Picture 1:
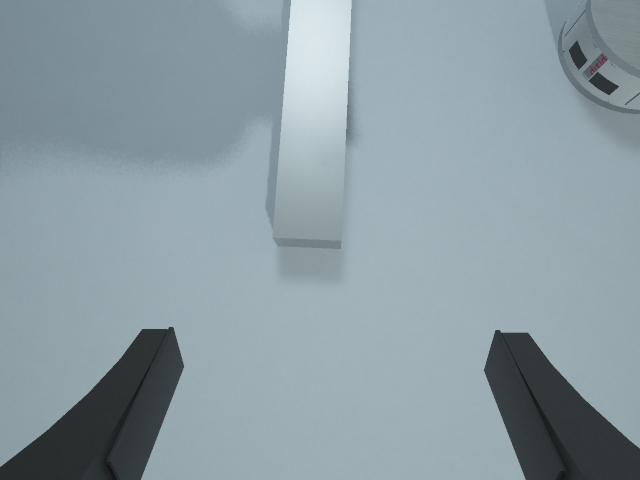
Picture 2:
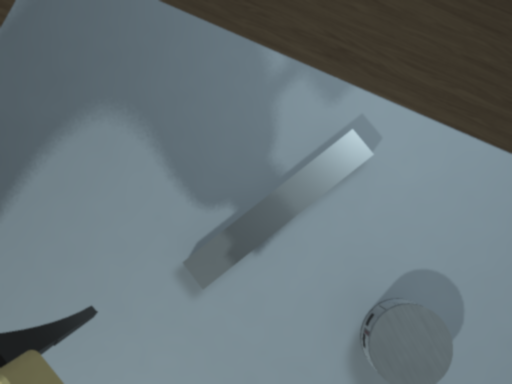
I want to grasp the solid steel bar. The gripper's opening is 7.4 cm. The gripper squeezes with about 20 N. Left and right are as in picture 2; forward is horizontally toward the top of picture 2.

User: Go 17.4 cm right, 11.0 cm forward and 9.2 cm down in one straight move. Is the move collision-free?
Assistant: Yes.
